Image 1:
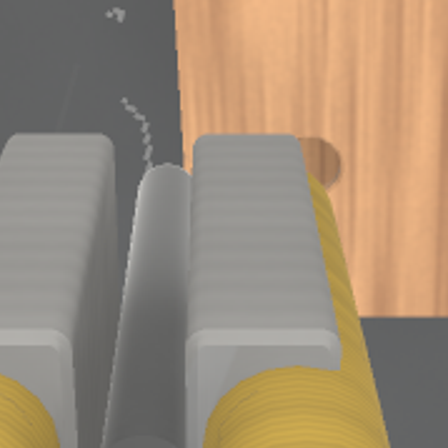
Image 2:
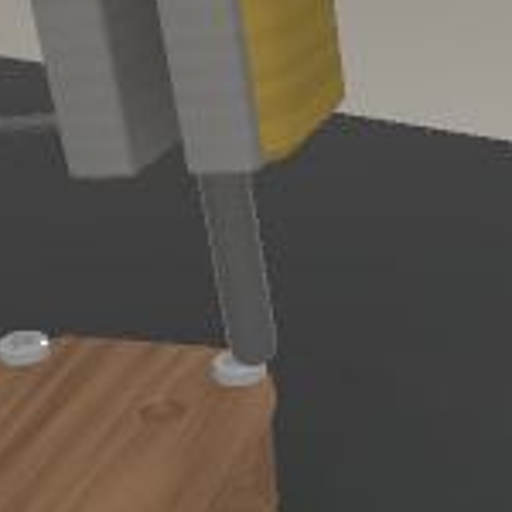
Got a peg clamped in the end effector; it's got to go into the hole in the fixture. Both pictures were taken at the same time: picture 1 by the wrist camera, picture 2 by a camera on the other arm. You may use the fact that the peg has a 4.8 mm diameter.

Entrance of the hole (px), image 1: [311, 167]
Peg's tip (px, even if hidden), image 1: [168, 183]
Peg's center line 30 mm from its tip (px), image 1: [153, 360]
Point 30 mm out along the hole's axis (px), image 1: [304, 317]
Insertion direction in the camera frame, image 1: [0.09, -0.45, 0.89]
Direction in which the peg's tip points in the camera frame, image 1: [0.00, -0.46, 0.89]
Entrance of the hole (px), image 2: [161, 409]
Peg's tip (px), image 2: [256, 364]
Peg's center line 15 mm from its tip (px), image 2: [232, 224]
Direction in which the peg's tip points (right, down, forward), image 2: [0.14, 0.88, 0.46]
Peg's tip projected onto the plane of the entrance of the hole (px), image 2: [261, 426]
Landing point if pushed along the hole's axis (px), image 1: [178, 155]
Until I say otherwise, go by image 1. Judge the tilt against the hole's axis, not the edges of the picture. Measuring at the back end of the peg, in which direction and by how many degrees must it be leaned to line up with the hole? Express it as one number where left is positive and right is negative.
+5°
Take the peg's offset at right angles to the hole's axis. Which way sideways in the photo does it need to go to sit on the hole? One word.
right
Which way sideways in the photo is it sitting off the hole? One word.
left
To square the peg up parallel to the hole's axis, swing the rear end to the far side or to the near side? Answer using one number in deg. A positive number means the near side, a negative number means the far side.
0
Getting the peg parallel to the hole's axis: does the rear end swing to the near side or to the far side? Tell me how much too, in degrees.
0°
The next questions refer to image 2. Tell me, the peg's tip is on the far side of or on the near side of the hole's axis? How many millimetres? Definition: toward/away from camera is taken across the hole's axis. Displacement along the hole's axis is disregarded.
Near side, 5.8 mm
